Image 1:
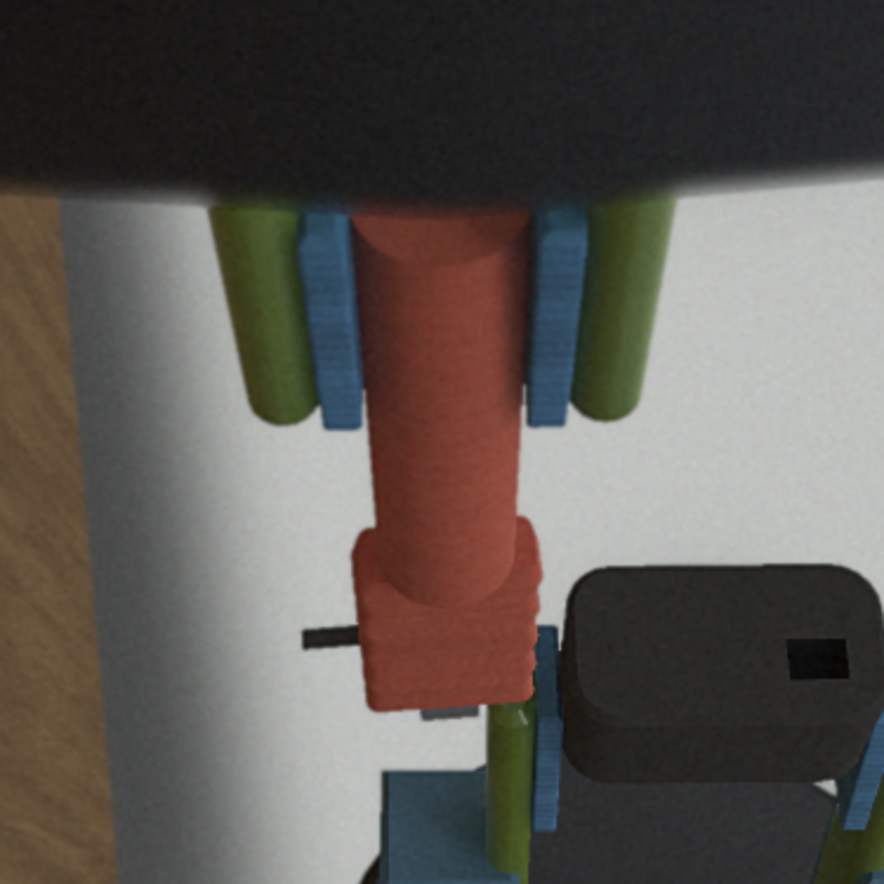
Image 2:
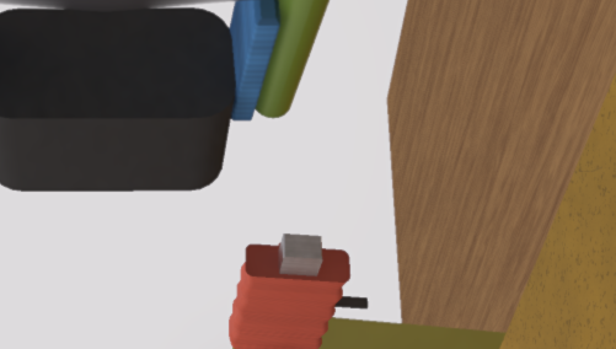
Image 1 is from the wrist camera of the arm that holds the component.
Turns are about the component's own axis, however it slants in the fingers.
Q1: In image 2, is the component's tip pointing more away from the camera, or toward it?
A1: toward
